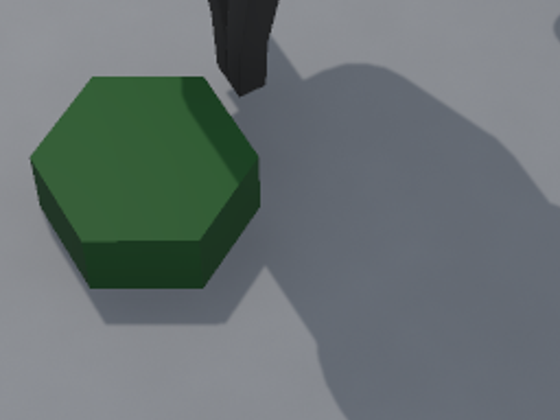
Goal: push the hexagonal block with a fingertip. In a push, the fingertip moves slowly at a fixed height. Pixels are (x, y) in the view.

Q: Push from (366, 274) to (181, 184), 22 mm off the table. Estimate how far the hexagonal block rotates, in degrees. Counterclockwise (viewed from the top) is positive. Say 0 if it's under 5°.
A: 0

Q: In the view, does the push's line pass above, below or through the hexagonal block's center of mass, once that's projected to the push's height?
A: Through it

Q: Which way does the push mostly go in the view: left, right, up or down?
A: left
